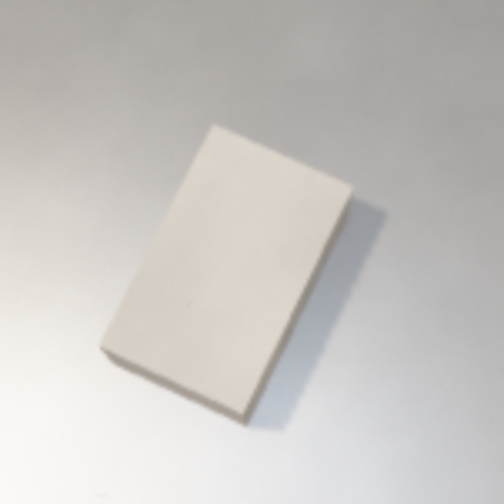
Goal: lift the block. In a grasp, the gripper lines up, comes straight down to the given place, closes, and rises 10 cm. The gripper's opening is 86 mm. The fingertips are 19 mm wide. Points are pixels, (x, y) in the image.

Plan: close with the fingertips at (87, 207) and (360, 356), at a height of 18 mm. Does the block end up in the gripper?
Yes.
